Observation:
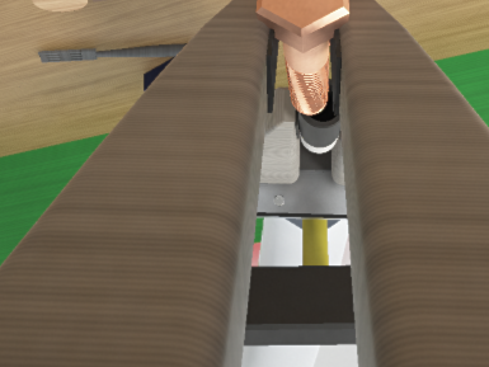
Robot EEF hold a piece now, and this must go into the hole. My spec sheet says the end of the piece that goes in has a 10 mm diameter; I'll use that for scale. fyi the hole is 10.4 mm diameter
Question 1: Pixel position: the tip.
(309, 96)
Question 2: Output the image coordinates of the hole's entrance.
(322, 102)
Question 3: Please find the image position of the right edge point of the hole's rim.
(341, 101)
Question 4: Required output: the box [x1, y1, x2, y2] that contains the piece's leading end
[291, 79, 327, 114]
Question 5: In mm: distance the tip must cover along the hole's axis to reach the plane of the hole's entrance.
Hard to tell when looking along the axis: probably 0 to 6 mm. A look from the side would settle it.
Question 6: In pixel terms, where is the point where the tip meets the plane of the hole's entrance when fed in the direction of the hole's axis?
(309, 99)
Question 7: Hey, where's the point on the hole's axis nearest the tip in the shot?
(323, 99)
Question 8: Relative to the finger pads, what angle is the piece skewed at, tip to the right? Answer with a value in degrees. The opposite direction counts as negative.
2
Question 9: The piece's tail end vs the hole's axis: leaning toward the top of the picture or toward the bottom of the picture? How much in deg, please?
5 deg up
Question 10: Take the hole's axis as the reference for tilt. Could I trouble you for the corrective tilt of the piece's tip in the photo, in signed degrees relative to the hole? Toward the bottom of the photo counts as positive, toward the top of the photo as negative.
-5°
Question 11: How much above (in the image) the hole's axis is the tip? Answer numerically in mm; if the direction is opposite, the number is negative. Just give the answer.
1
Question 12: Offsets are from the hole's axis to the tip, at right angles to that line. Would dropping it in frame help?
Yes
